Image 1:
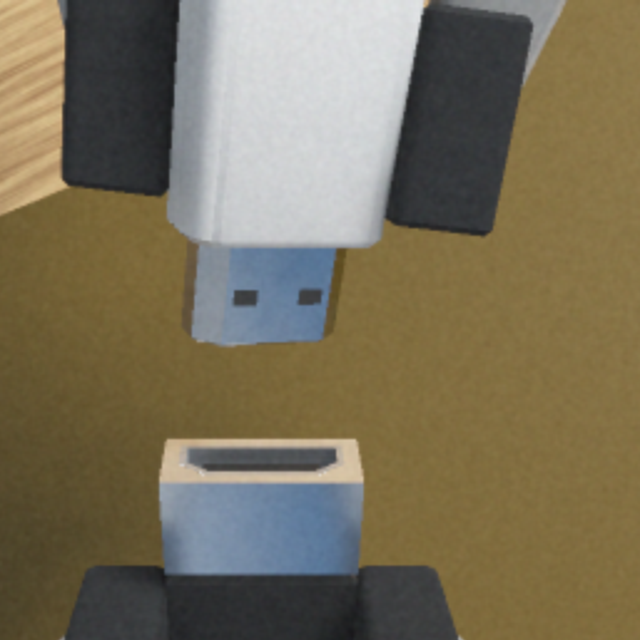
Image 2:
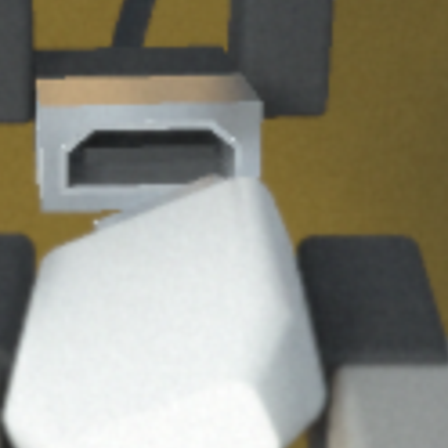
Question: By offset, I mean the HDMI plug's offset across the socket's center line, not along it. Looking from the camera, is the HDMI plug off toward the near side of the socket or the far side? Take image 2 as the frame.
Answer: Far side
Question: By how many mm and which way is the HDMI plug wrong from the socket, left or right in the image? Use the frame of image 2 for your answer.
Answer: 0.7 mm left
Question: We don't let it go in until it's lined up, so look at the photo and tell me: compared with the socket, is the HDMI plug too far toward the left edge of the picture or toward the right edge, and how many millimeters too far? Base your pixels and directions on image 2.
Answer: Toward the left edge, 0.7 mm
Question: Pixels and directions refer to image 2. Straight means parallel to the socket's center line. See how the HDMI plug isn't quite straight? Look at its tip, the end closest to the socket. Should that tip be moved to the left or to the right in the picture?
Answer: Left
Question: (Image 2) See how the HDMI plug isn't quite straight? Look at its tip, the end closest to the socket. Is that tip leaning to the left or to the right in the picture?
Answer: Right
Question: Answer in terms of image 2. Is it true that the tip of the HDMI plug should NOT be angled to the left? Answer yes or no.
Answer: no
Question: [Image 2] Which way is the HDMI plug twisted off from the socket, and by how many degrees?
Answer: Counterclockwise, 23°
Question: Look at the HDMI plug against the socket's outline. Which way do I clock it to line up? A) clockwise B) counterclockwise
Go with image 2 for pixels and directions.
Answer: A
